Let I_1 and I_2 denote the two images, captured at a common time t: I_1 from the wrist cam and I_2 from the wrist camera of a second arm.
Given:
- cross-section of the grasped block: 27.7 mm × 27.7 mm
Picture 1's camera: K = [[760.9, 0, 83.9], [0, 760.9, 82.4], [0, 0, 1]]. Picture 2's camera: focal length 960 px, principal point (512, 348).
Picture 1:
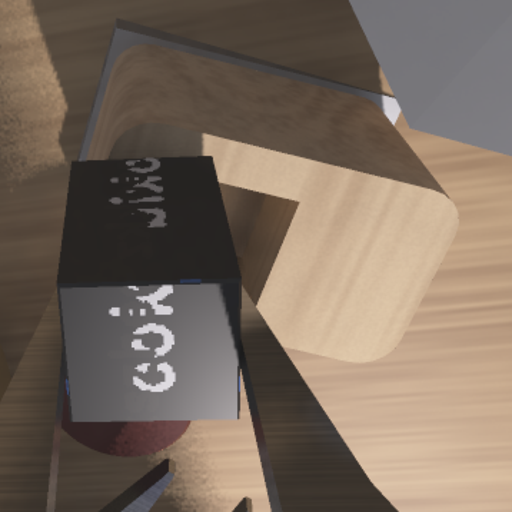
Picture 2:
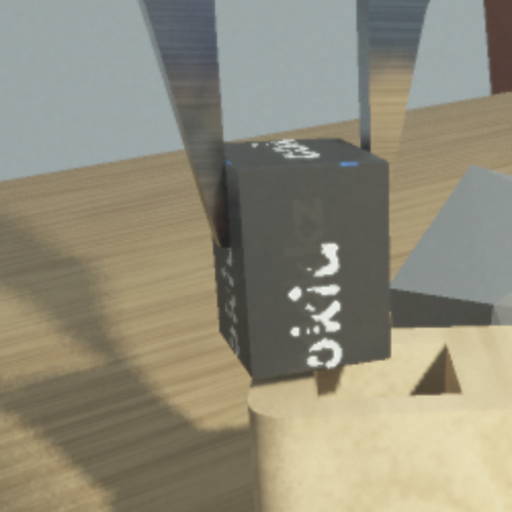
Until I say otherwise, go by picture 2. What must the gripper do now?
Turn the grasped block 18° clockwise, as seen from its rear end. Shift the grasped block 16 mm right and 4 mm towards the camera. Then guide it straight in.
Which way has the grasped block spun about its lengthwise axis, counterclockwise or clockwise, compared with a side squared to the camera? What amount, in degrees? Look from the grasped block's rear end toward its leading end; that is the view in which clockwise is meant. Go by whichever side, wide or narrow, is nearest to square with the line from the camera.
counterclockwise, 16°
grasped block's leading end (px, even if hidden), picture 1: (143, 217)
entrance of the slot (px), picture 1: (212, 242)
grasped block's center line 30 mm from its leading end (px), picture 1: (149, 313)
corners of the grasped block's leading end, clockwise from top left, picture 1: (74, 162), (209, 156), (209, 269), (83, 273)
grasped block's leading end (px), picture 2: (303, 346)
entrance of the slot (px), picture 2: (385, 368)
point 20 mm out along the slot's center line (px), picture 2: (383, 275)
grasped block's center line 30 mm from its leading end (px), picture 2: (296, 202)
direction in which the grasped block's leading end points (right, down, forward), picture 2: [-0.03, 0.93, 0.36]
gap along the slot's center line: 4 mm
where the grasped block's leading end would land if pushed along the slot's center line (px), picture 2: (304, 363)
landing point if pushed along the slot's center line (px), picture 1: (143, 207)
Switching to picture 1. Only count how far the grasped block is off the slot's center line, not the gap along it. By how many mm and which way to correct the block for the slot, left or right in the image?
13 mm right
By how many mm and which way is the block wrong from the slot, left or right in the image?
13 mm left
